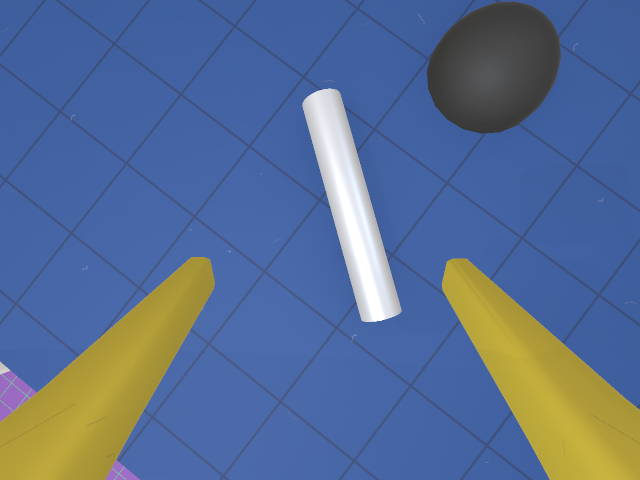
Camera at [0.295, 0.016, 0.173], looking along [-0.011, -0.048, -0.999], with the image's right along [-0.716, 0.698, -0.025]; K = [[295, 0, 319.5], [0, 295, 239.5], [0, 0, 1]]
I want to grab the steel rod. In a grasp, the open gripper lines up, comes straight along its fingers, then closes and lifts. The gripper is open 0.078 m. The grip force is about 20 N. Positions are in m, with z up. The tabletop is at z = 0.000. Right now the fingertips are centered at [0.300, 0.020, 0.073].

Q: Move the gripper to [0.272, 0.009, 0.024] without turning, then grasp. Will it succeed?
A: No.
